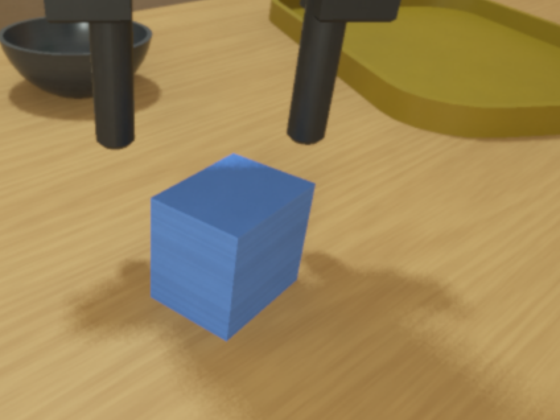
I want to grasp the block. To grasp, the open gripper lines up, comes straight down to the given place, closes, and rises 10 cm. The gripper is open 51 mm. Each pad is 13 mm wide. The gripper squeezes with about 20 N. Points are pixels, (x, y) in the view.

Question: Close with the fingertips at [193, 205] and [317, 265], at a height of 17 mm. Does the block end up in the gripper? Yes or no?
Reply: Yes
